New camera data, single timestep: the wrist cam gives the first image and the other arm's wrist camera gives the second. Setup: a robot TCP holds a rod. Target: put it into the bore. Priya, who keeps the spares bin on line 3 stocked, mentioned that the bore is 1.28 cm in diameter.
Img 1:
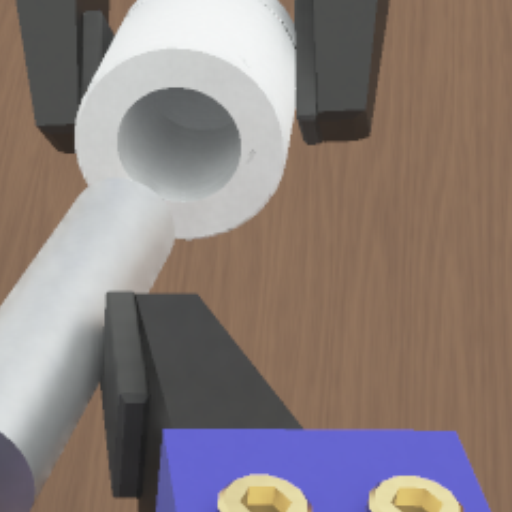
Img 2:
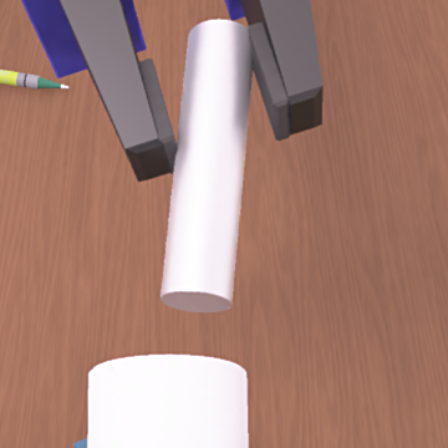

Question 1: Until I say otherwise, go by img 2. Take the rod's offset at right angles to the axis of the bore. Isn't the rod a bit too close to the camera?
No

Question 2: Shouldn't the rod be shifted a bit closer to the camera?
Yes

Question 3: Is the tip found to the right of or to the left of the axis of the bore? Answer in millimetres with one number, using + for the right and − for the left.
4

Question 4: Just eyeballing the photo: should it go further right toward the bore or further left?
It should go further left.

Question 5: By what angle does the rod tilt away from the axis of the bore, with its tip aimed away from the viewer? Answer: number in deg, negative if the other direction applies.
0
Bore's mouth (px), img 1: (178, 145)
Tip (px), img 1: (122, 226)
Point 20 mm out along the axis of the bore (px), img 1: (149, 232)
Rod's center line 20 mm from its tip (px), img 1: (60, 327)
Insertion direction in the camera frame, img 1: [0.24, -0.42, 0.88]
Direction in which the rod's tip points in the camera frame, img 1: [0.34, -0.41, 0.85]
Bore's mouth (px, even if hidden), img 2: (167, 373)
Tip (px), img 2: (196, 302)
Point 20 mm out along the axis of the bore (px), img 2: (166, 237)
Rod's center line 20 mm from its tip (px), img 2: (208, 174)
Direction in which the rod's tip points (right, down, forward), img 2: [-0.10, 0.98, -0.18]
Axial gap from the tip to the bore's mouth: 11 mm
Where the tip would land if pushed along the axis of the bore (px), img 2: (196, 378)
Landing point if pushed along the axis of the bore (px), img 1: (141, 178)
